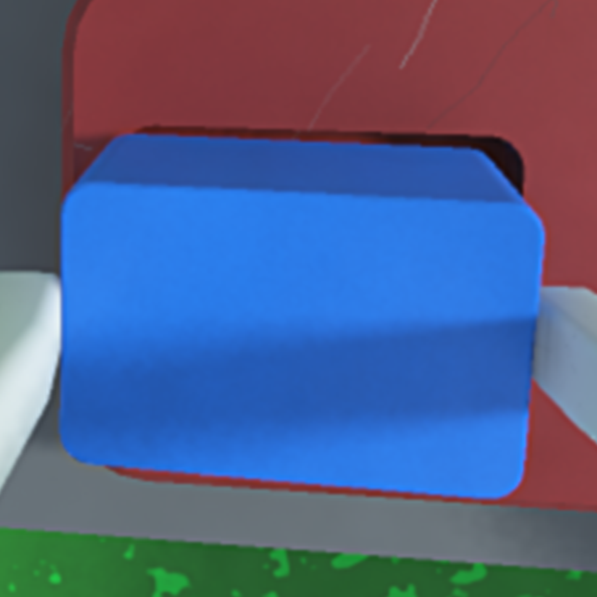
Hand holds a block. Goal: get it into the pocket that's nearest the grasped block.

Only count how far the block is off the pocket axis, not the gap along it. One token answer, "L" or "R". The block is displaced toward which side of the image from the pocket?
L
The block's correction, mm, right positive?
3.1 mm
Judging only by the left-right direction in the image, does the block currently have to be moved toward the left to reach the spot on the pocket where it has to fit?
No
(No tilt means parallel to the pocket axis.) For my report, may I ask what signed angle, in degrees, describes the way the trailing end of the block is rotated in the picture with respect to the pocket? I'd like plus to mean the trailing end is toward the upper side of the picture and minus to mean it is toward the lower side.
-2°
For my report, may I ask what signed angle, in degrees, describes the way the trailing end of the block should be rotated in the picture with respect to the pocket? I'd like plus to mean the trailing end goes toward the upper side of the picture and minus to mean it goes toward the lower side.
+2°
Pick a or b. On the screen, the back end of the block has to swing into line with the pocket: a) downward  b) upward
b
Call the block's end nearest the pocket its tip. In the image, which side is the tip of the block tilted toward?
Right
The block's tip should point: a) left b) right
a
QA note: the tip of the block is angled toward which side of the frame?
Right
